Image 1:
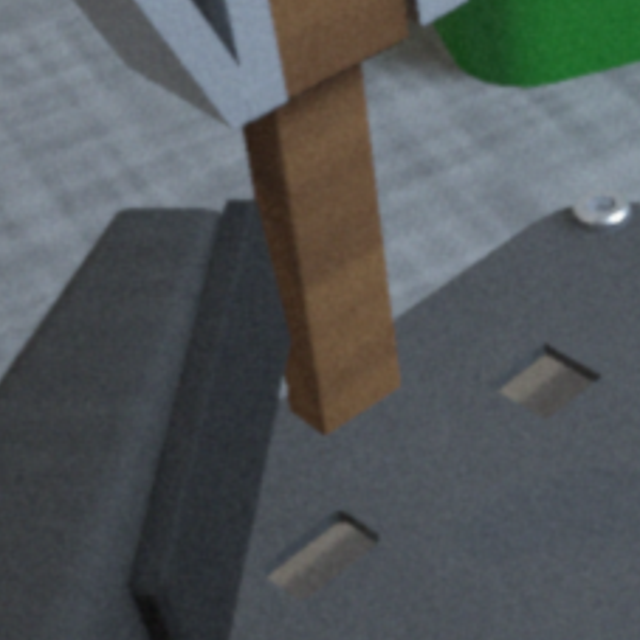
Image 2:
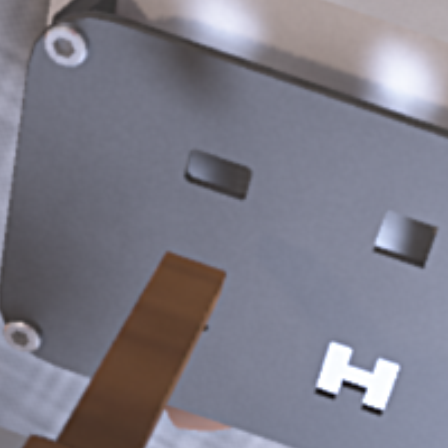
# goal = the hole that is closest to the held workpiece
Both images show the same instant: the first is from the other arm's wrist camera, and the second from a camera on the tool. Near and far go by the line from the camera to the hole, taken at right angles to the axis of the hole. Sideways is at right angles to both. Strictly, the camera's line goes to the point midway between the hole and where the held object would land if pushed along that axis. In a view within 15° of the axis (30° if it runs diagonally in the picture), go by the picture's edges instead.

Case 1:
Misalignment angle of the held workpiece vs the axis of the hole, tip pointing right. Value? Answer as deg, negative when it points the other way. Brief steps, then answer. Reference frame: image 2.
Tip at (194, 272)
20 mm back along its center line: (133, 384)
If it were straight, that would be at (128, 380)
The difference has a component of 6.9 px right
At about 9.08 px/mm, that's 6.9 / 9.08 = 0.8 mm
Its tail end leans asin(0.8 / 20) = 2° that way, so its tip points left
Answer: -2

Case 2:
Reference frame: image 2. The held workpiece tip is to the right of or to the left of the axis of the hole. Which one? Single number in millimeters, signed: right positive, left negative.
4.2

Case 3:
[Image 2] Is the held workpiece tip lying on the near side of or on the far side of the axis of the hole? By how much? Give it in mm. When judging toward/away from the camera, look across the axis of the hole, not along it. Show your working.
Image 2: tip at (194, 272), hole at (217, 174)
Image 1: tip at (346, 401), hole at (321, 553)
Let g be the gap along the axis, d the offset away from image 2's camera, and s the offset to the right in image 2
s ≈ 4.2 mm
In image 2 it looks 11.8 mm out along the axis: 0.61 g + 0.79 d - 0.02 s = 11.8
In image 1 it looks 11.3 mm out along the axis: 0.69 g - 0.7 d + 0.21 s = 11.3
Solving: g = 17.0 mm, d = 1.9 mm
Answer: Far side, 1.9 mm
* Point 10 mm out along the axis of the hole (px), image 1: (302, 472)
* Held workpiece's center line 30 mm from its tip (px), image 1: (301, 94)
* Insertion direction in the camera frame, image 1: [0.03, 0.80, 0.61]
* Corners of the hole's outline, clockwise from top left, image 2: (190, 147), (253, 169), (245, 202), (182, 180)
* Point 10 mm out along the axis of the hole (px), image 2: (191, 214)
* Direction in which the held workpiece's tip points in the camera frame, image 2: [0.12, -0.46, 0.88]
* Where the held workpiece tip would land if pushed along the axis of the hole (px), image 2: (238, 199)
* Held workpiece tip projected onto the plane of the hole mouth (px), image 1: (374, 544)
